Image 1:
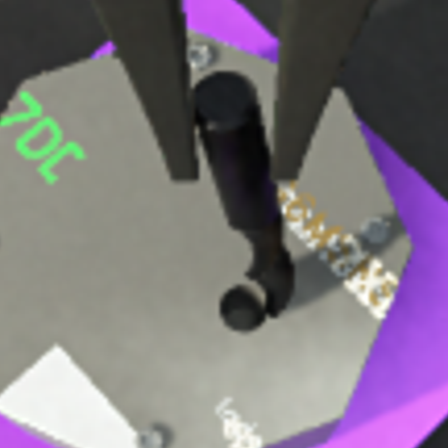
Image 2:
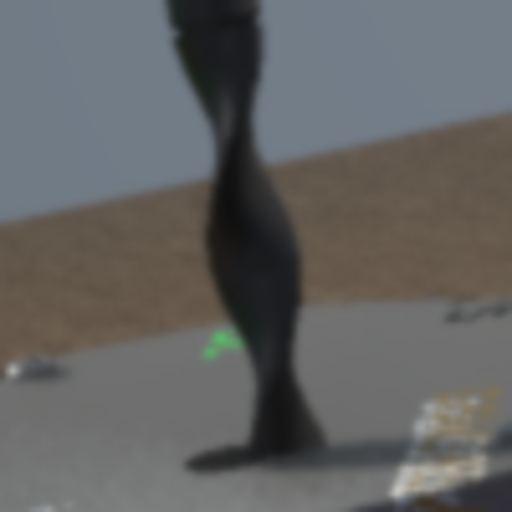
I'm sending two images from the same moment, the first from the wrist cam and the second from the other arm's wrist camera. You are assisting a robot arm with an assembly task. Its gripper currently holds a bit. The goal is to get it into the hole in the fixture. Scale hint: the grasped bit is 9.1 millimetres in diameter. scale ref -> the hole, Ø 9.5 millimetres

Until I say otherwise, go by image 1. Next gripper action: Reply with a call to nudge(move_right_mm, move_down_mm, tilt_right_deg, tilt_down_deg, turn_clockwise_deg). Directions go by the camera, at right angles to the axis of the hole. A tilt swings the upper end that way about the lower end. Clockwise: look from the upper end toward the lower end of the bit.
nudge(-6.3, 2.2, 7, 5, 0)
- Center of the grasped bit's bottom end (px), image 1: x=276, y=296
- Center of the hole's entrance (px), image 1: x=243, y=308
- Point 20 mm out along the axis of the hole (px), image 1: x=244, y=280
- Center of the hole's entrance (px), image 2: x=231, y=458
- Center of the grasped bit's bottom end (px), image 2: x=288, y=453
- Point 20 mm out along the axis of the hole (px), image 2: x=196, y=257
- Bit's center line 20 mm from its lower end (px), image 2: x=252, y=246
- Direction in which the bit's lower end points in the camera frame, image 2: [0.17, 0.98, -0.10]
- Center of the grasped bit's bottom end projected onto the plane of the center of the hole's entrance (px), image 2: x=289, y=458
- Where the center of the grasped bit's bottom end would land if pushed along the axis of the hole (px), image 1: x=276, y=297
